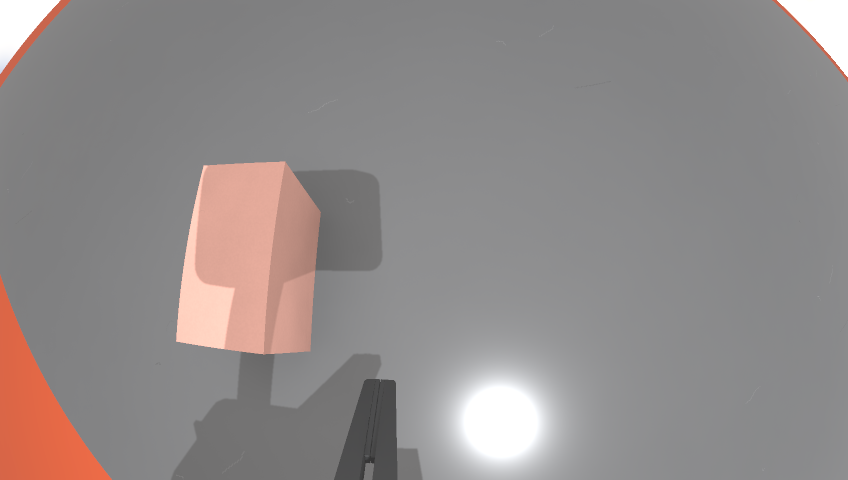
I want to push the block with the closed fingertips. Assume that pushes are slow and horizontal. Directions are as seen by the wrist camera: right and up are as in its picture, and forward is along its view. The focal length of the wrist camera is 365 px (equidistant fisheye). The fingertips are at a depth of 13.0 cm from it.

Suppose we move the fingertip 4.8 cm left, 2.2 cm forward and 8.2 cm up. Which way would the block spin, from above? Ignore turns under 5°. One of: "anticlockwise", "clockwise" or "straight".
anticlockwise

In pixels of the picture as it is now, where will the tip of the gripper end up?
(279, 177)

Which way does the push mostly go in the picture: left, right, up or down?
up
